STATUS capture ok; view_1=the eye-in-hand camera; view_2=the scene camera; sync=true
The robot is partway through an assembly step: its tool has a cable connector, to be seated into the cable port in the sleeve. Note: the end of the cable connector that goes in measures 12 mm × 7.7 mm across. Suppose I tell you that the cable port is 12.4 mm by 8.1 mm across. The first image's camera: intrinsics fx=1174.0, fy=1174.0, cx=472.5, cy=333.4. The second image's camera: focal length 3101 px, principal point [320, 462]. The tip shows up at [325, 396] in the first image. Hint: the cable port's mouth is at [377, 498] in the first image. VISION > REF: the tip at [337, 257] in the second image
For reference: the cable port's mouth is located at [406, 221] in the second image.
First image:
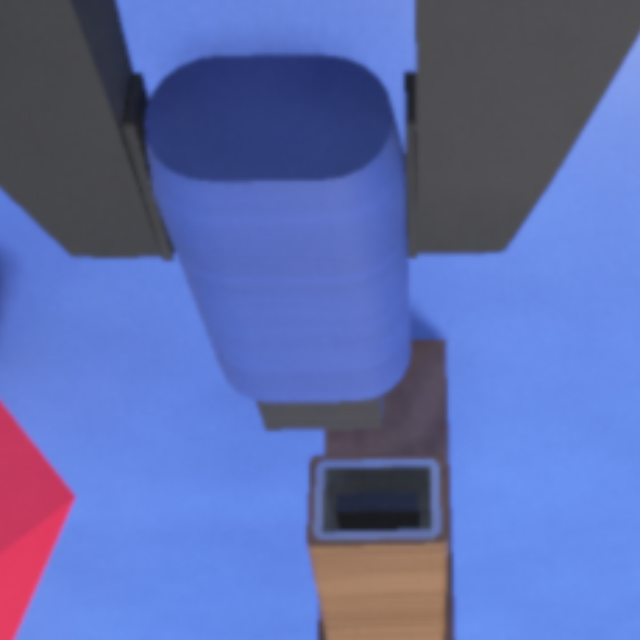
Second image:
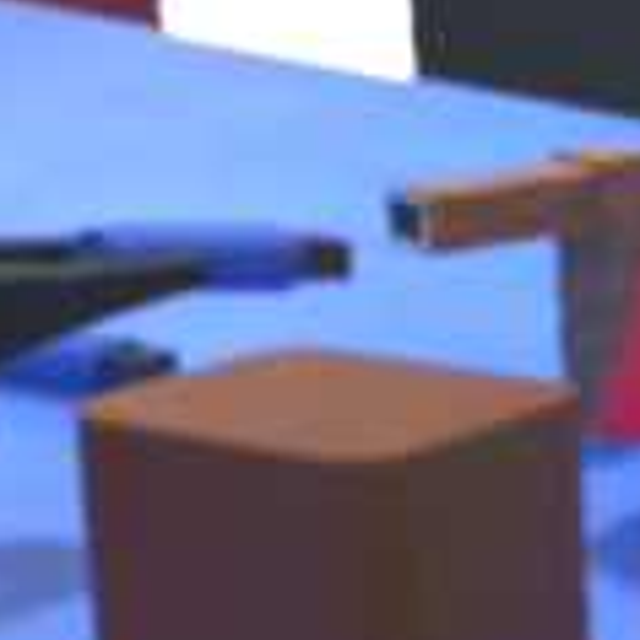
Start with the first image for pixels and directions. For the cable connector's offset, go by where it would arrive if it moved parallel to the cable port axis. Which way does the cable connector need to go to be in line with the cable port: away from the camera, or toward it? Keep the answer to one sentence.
It needs to go toward the camera.

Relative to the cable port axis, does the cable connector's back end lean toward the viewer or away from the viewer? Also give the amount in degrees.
8 deg toward

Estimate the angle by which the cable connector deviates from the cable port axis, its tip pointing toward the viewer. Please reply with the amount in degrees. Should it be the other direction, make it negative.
-8

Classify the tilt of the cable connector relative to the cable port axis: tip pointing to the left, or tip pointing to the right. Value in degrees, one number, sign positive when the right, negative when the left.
1

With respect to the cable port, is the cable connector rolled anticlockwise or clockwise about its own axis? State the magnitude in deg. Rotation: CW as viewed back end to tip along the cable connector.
0 deg
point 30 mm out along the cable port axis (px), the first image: [366, 356]
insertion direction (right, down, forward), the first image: [-0.03, 0.56, 0.83]
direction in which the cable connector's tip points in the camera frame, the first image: [-0.03, 0.44, 0.90]
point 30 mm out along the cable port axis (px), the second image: [259, 244]
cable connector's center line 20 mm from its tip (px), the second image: [237, 258]
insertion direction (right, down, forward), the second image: [0.89, -0.17, 0.42]
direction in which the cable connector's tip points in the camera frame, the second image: [0.89, -0.04, 0.45]
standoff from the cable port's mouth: 17.0 mm
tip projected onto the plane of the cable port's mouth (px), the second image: [420, 243]
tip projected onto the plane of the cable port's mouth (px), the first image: [335, 471]
